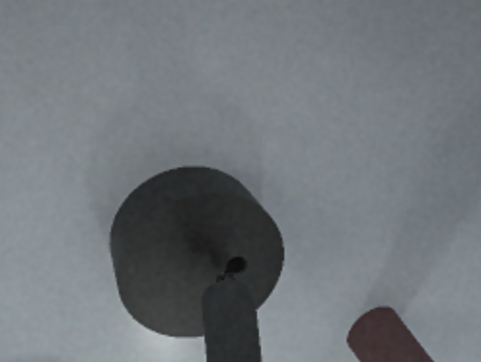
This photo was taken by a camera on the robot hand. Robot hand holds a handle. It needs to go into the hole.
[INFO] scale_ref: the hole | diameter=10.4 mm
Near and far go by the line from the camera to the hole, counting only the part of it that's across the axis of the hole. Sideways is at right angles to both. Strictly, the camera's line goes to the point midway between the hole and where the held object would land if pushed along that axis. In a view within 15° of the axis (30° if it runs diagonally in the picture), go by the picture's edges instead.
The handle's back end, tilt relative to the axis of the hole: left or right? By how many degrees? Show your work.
Tip at (225, 278)
50 mm back along its center line: (233, 349)
If it were straight, that would be at (260, 343)
The difference has a component of 26.3 px left
At about 2.3 px/mm, that's 26.3 / 2.3 = 11.4 mm
Its back end leans asin(11.4 / 50) = 13° that way, so its tip points right
Answer: Left, 13°
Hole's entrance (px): (236, 266)
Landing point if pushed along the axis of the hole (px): (222, 271)
